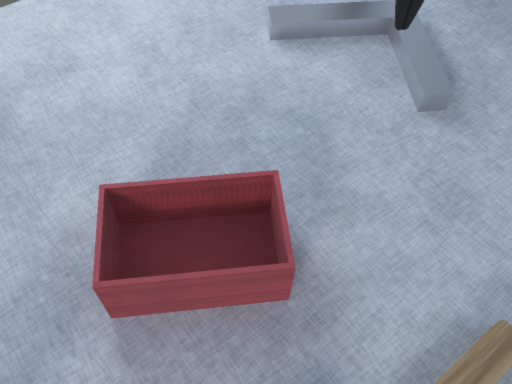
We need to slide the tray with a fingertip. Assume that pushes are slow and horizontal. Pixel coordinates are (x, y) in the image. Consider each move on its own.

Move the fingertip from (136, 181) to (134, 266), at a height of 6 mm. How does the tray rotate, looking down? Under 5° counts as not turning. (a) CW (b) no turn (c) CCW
c

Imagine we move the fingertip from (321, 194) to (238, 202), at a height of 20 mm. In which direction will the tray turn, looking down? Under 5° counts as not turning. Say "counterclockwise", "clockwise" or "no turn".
counterclockwise

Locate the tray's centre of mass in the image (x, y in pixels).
(196, 247)

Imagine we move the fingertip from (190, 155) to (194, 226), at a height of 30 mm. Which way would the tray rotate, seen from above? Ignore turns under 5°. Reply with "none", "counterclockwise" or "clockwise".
none

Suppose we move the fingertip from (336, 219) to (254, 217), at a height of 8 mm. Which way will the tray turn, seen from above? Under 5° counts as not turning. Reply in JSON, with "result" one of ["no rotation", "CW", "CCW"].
{"result": "CCW"}

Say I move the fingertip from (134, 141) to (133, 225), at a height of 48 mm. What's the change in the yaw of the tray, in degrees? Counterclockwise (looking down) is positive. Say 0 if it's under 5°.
20

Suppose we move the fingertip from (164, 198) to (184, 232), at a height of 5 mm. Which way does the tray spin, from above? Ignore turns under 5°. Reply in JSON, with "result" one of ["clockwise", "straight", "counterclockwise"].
{"result": "straight"}

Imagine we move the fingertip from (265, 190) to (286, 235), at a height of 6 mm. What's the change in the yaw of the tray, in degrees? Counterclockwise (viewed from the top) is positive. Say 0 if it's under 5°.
-20

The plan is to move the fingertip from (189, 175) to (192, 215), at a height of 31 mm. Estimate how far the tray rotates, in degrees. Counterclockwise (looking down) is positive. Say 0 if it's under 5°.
0

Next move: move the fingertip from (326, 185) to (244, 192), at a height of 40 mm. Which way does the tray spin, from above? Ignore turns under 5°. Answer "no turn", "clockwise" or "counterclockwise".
counterclockwise
